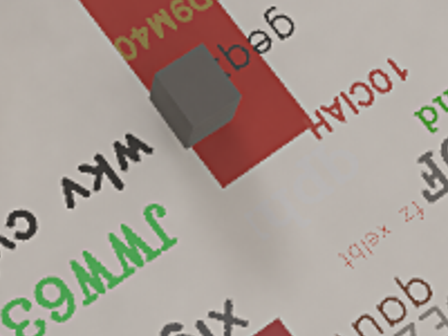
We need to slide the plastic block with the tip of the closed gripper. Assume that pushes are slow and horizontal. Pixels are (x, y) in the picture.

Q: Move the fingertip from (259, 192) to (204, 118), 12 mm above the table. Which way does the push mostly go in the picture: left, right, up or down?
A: up

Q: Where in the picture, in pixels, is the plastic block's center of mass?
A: (194, 97)

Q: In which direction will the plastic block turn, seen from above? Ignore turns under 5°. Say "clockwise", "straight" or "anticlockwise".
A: straight
